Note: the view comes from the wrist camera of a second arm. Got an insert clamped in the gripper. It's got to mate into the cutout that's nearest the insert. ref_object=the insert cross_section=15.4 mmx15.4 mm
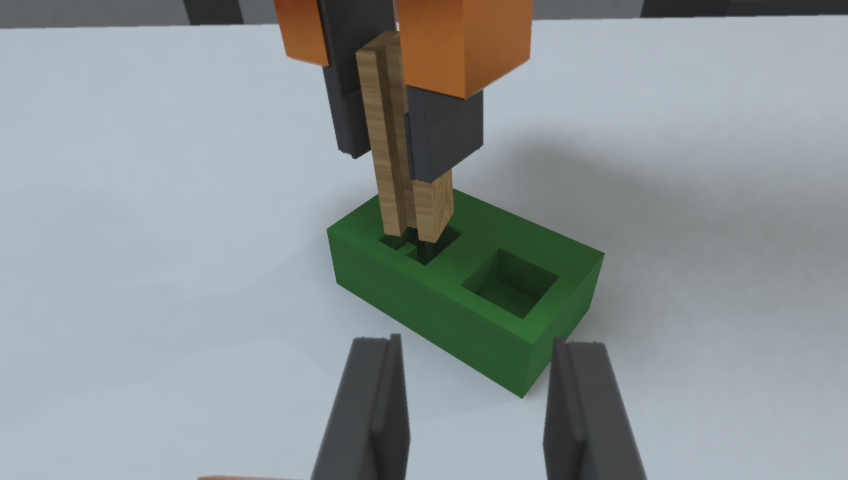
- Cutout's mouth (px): (420, 235)
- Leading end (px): (420, 223)
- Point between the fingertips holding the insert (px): (410, 151)
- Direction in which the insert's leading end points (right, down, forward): [0.08, 0.78, 0.62]
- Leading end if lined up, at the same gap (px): (420, 223)
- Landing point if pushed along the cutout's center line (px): (420, 236)

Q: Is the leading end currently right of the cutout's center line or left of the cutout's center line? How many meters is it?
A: 0.0000 m

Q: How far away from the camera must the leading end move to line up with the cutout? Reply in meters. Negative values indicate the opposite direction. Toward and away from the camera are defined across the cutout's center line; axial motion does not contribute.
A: +0.0001

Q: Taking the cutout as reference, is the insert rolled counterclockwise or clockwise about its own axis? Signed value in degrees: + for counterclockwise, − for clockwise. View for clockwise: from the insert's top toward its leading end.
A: +17

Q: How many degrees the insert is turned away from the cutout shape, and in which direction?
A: 17° counterclockwise

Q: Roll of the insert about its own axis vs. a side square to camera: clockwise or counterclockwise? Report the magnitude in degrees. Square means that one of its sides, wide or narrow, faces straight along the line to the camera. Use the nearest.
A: Clockwise, 26 degrees

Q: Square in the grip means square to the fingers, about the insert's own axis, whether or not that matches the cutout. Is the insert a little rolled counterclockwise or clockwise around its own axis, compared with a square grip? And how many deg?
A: Counterclockwise, 17 degrees

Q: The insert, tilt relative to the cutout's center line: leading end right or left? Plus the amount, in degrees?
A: Right, 3 degrees

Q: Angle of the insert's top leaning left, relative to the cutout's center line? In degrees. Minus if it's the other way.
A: +3

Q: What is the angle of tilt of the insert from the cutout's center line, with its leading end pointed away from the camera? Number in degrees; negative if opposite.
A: -3

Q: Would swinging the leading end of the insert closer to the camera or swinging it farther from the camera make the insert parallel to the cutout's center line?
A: Farther
